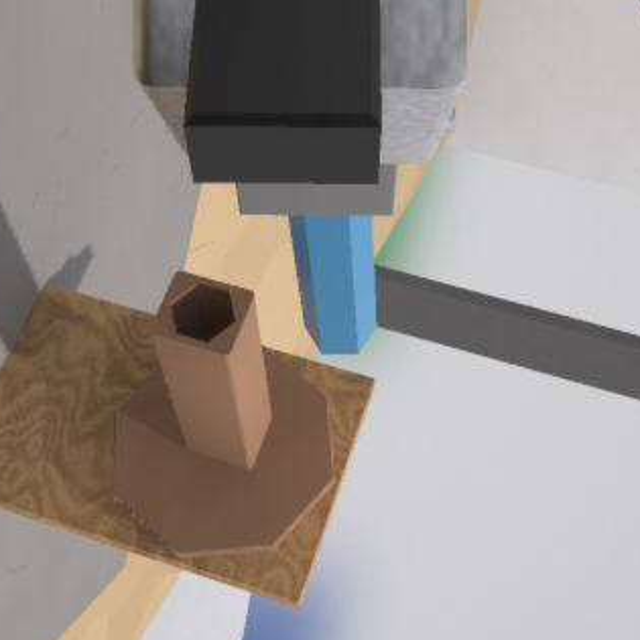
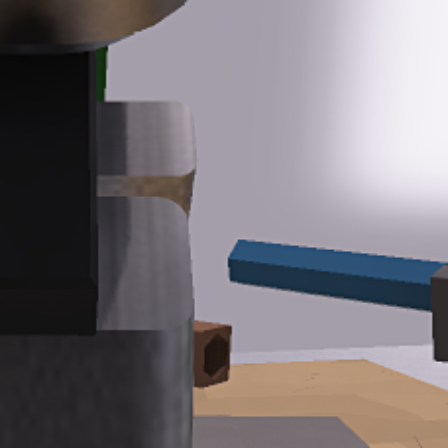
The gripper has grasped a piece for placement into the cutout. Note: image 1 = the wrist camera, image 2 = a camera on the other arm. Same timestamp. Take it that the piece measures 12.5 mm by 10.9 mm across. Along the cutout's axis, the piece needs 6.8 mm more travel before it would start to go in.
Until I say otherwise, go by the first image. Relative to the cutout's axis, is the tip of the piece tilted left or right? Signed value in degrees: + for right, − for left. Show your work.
Tip at [340, 326]
30 mm back along its center line: [331, 232]
If it were straight, that would be at [339, 233]
The difference has a component of 7.2 px left
At about 6.58 px/mm, that's 7.2 / 6.58 = 1.1 mm
Its rear end leans asin(1.1 / 30) = 2° that way, so its tip points right
Answer: 2

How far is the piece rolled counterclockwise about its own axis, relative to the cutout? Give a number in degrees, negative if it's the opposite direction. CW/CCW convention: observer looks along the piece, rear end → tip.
17

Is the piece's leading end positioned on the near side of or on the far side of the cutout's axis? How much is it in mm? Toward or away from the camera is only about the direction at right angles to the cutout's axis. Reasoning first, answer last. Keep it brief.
The first image: tip at [340, 326], cutout at [202, 311]
The second image: tip at [240, 262], cutout at [215, 356]
Let g be the gap along the axis, d the offset away from the first image's camera, and s the offset to the right in the first image
s ≈ 24.1 mm
In the first image it looks -7.8 mm out along the axis: 0.49 g + 0.86 d - 0.1 s = -7.8
In the second image it looks 1.8 mm out along the axis: 0.84 g - 0.42 d - 0.34 s = 1.8
Solving: g = 6.8 mm, d = -10.2 mm
Answer: Near side, 10.2 mm

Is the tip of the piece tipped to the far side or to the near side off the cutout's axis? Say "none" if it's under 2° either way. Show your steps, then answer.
If it were straight, the piece would be seen about 28° from end-on
It's seen about 29° from end-on
Its rear end leans 29 - 28 = 1° to the far side, so its tip points to the near side
Answer: none

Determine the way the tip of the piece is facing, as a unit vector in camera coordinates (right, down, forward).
[0.08, 0.52, 0.85]

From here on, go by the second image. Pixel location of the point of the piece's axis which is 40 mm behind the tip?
[389, 281]

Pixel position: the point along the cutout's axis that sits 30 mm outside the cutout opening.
[317, 373]

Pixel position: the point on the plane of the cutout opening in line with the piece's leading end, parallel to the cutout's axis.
[218, 260]

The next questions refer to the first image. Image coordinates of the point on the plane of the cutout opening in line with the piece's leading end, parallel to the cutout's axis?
[340, 344]

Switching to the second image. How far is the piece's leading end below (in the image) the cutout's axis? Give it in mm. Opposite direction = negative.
-25.5

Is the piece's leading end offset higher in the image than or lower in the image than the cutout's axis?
Higher
